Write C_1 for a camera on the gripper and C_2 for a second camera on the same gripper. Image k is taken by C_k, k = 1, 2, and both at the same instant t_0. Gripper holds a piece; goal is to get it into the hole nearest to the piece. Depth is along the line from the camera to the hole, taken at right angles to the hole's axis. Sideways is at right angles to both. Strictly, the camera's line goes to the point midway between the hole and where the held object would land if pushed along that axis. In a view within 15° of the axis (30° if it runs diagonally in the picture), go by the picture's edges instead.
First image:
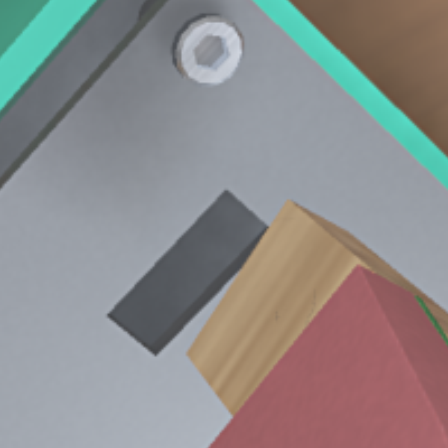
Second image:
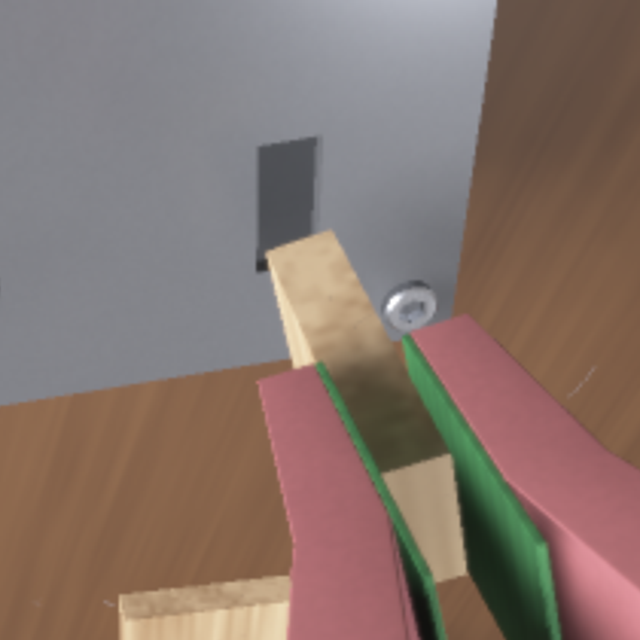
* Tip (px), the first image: [266, 293]
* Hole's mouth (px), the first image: [190, 274]
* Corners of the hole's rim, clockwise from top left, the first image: [226, 188], [276, 233], [155, 356], [105, 315]
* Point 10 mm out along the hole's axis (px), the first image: [221, 314]
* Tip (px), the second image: [311, 300]
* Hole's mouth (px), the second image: [288, 206]
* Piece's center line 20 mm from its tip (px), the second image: [372, 428]
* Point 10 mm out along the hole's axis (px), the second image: [315, 257]
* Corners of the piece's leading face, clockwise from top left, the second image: [266, 251], [331, 229], [354, 345], [293, 365]
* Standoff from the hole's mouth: 11.9 mm
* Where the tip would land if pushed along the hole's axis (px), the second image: [281, 238]
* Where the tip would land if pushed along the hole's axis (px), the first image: [225, 248]

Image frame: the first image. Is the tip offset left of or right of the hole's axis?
Right

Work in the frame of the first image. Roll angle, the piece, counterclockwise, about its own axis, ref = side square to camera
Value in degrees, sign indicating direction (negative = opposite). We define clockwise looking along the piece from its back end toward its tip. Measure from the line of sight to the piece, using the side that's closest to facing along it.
16.3

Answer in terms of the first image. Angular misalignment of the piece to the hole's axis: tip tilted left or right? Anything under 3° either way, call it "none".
none

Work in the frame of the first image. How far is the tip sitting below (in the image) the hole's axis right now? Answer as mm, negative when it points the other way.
-2.5

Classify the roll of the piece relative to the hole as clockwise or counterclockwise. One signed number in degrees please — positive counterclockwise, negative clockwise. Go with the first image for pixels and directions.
12.0

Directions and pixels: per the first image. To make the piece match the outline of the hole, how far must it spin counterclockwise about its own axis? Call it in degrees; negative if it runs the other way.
-12.0
